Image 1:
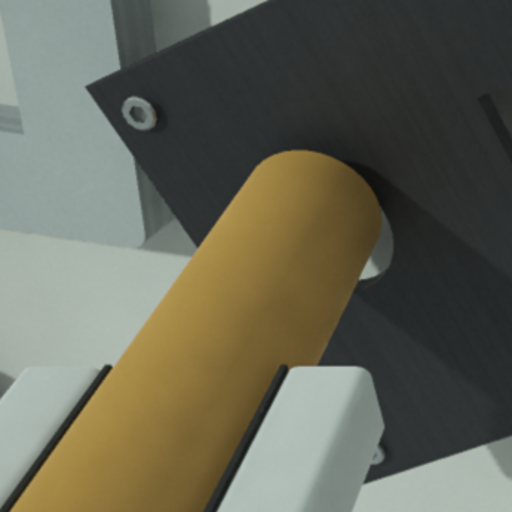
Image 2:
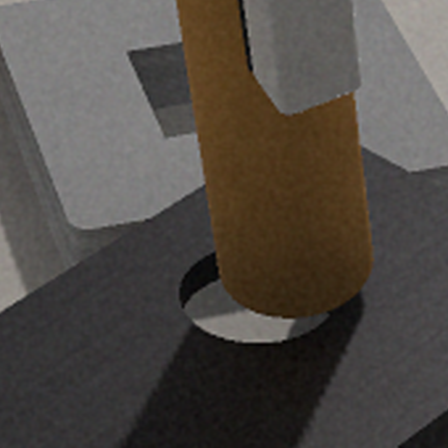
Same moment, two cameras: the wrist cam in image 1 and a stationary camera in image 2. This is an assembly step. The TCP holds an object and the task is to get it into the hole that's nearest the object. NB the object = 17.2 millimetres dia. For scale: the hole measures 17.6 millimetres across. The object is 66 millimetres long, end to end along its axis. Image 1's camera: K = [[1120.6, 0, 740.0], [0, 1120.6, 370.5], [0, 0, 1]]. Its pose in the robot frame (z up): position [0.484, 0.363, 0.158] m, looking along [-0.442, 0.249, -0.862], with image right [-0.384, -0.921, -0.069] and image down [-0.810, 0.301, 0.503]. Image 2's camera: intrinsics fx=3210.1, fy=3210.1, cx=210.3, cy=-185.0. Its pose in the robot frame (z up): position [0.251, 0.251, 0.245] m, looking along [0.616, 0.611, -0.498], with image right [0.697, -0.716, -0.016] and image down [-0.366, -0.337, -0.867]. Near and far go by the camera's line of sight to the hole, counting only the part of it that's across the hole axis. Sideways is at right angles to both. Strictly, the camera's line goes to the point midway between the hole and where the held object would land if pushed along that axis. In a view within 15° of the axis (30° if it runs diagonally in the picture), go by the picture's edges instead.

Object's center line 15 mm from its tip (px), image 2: [282, 162]
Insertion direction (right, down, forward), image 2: [0.02, 0.87, 0.50]
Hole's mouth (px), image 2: [258, 292]

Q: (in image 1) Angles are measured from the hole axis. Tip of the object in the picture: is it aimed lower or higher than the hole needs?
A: higher

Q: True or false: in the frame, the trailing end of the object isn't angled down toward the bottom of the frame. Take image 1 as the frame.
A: False
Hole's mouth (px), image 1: [328, 234]
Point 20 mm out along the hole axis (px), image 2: [256, 144]
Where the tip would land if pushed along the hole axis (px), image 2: [296, 282]

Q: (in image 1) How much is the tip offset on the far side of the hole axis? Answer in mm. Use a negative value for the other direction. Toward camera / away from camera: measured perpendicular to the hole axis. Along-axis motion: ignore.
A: -3.1

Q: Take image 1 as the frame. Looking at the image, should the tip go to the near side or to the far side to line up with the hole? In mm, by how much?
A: 3.1 mm to the far side
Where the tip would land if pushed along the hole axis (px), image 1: [323, 202]
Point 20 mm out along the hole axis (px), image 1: [263, 301]

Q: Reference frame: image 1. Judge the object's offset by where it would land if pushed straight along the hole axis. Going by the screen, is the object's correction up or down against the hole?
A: The correction is down on the screen.
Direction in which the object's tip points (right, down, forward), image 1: [0.00, -0.62, 0.79]
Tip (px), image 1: [314, 210]
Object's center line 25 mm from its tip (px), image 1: [248, 323]
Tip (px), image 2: [296, 262]
